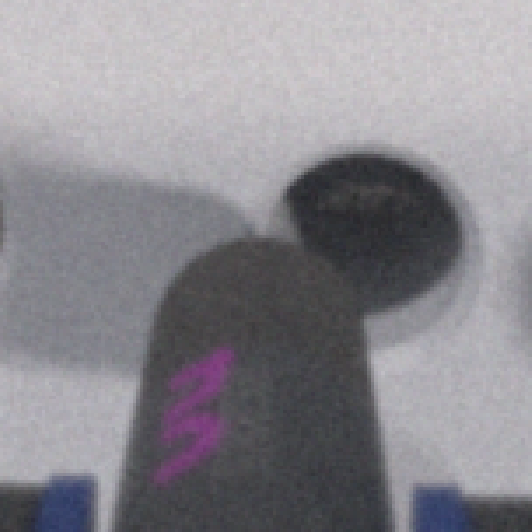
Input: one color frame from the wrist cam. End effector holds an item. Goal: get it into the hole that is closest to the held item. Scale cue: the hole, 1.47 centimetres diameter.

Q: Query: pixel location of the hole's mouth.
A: (364,259)
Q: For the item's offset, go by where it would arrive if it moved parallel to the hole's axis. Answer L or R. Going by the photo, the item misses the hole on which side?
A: L
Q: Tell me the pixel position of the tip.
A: (258,343)
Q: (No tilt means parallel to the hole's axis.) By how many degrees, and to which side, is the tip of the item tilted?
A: 2.2° to the left
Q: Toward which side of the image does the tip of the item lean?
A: Left
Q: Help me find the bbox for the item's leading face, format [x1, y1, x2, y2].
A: [151, 235, 366, 452]
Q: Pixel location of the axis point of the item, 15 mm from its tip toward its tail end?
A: (256,439)
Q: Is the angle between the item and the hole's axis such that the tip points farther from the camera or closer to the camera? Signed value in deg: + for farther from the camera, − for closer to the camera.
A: 5.5
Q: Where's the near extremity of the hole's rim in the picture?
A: (369,158)
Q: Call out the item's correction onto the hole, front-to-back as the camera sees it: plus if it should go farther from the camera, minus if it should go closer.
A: -2.3 mm
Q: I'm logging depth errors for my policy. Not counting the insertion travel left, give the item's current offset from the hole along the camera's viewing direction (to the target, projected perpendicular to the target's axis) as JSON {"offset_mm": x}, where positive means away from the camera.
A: {"offset_mm": 2.3}
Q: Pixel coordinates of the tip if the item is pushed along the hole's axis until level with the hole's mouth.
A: (265,285)
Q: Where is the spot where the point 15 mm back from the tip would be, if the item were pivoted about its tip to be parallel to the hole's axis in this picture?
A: (244,463)
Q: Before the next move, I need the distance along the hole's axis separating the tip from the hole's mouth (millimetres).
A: 9.2
